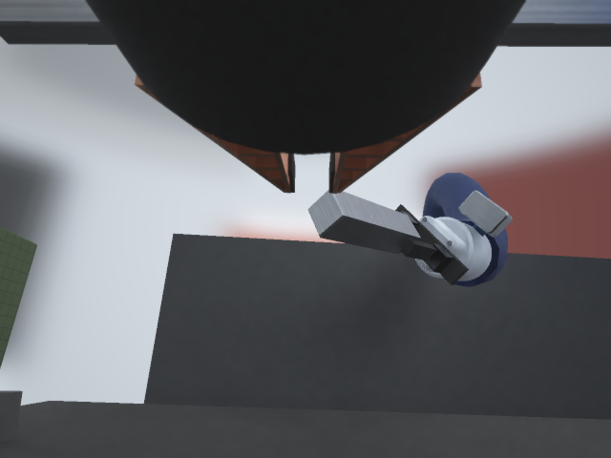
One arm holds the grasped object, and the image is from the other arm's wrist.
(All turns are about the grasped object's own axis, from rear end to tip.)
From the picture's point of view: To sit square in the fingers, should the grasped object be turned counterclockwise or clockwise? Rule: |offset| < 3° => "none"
counterclockwise
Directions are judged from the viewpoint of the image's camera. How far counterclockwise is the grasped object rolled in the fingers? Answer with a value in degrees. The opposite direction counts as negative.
-13
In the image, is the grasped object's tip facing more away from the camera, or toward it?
toward
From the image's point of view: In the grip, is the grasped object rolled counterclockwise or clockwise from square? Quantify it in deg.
clockwise, 13°
